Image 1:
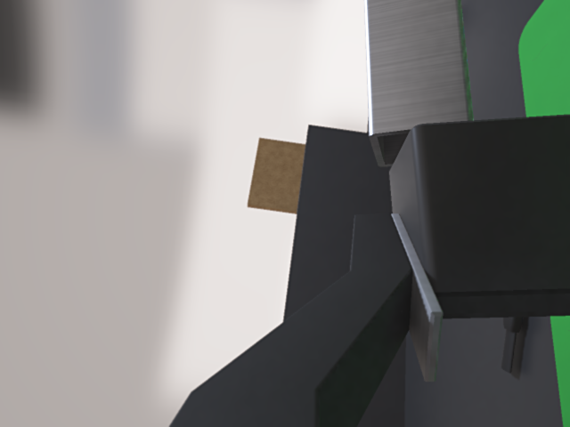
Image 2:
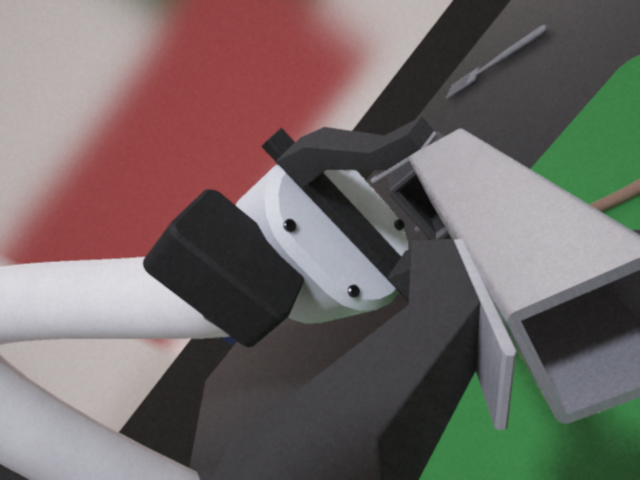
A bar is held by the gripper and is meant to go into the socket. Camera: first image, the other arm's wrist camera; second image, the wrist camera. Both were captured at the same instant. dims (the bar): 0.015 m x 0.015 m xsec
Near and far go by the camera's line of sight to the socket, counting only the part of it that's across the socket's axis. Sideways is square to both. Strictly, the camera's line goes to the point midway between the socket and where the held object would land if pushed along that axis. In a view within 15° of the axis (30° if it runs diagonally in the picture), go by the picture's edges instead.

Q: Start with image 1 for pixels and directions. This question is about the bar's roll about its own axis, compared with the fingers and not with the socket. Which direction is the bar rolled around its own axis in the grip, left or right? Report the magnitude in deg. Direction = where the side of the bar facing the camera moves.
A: 26 degrees right

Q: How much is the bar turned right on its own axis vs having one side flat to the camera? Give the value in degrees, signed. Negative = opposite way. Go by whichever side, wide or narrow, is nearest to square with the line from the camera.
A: 1

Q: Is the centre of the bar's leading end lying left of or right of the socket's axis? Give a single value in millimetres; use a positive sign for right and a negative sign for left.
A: -7

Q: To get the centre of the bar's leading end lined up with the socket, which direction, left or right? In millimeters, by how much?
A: 7 mm right

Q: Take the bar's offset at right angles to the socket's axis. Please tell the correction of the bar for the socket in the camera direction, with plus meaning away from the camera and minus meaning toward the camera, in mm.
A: -4 mm

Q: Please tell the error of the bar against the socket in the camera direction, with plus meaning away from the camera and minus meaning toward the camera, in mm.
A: +4 mm

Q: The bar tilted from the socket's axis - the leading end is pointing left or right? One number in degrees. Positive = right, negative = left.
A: -1

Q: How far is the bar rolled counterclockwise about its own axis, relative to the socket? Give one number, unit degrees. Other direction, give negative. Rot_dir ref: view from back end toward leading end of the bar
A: -13

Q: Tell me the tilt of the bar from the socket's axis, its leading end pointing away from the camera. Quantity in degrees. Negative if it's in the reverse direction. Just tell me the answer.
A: -3

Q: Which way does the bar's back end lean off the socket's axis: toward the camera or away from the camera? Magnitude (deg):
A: 3 degrees away
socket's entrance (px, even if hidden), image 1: (468, 147)
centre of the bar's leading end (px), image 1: (420, 147)
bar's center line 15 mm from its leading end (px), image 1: (414, 67)
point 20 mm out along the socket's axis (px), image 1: (453, 28)
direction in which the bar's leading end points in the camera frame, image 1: [-0.02, 0.97, -0.24]
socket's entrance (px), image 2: (441, 195)
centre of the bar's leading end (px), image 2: (447, 167)
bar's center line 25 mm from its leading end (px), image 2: (471, 194)
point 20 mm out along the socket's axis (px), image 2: (452, 219)
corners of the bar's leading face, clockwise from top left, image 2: (407, 157), (462, 126), (487, 178), (433, 206)
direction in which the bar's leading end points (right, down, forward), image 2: [0.06, -0.36, 0.93]
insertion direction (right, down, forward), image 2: [0.12, -0.36, 0.93]
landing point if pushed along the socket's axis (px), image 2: (446, 165)
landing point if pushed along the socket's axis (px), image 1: (421, 162)

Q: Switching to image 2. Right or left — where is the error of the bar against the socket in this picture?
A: Right

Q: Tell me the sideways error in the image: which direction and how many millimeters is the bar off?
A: Right, 5 mm

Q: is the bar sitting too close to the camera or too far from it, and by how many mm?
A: too close to the camera, 7 mm

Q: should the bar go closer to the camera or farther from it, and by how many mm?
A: farther from the camera, 7 mm
